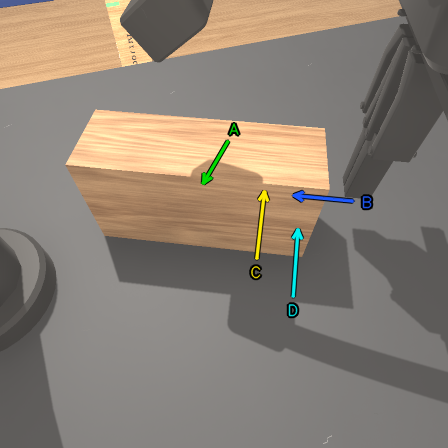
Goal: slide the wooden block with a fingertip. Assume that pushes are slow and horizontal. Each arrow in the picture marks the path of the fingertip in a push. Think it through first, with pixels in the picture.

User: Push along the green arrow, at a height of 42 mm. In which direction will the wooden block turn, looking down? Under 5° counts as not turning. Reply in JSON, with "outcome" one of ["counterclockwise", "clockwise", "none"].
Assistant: Center of mass: (204, 187)
Path: (227, 141) to (203, 182)
Looking along the push, its line passes 1 mm right of the center of mass.
That leaves almost no lever to turn it.
Answer: {"outcome": "none"}
